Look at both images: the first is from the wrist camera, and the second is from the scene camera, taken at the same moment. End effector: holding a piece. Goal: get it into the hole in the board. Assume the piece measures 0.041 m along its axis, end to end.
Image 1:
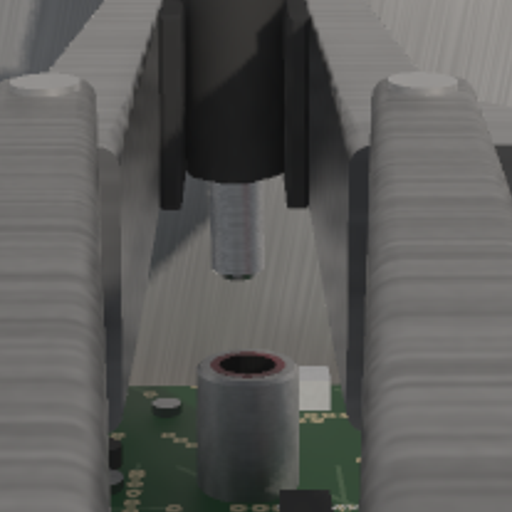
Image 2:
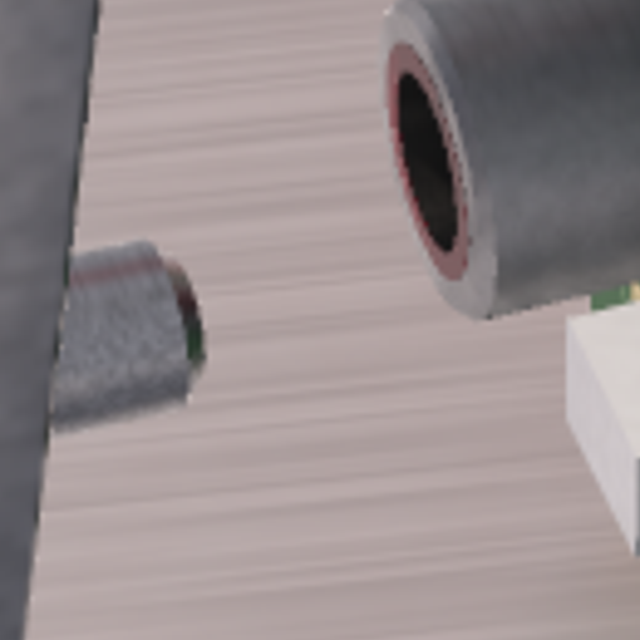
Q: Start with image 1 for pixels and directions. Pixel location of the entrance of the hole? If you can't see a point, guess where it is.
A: (247, 364)
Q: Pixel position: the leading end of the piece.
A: (238, 274)
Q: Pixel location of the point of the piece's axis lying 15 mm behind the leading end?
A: (235, 131)
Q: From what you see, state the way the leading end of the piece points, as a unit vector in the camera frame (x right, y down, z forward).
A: [0.02, 1.00, 0.08]
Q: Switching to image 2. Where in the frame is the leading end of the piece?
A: (185, 318)
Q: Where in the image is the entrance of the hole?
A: (428, 161)
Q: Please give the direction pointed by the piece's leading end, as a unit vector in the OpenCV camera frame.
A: [0.93, -0.20, 0.29]
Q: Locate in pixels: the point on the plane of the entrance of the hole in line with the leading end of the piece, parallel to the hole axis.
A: (437, 258)
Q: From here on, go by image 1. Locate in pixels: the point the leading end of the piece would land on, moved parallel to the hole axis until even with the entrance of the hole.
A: (238, 353)
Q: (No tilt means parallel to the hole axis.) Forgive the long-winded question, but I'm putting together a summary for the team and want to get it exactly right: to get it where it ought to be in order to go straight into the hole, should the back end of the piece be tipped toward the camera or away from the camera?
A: Away
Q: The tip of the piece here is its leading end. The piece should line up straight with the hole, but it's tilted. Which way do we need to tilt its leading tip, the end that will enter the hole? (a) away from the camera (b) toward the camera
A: b
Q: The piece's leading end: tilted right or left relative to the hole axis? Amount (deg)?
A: Right, 1°
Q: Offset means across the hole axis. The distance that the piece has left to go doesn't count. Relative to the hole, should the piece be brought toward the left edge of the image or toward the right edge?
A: It should be brought toward the right edge.
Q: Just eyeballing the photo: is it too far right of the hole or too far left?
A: It's too far left.
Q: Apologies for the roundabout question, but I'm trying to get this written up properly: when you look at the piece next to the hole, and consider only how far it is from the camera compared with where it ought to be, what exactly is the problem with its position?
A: It's too far from the camera
